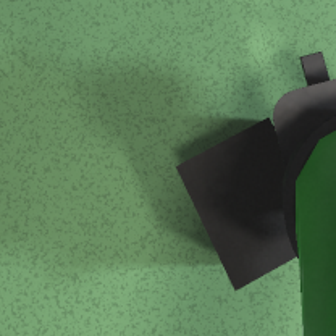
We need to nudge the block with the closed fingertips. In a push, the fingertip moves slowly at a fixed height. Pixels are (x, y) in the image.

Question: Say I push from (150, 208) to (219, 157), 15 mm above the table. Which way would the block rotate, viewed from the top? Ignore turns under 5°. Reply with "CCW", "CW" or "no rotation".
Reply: CW
